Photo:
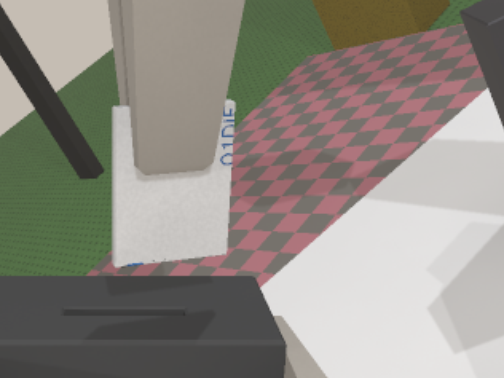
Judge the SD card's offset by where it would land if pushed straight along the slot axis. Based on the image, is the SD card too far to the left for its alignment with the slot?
No

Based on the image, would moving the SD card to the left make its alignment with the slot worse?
No

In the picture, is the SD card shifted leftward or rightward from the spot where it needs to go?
It's shifted rightward.

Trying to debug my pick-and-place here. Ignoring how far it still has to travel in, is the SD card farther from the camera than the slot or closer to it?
Farther

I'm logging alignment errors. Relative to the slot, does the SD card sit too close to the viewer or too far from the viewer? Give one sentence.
It sits too far from the viewer.

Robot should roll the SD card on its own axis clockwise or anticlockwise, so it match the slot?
clockwise

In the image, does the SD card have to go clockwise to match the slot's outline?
Yes.

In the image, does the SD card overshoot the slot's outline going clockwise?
No.
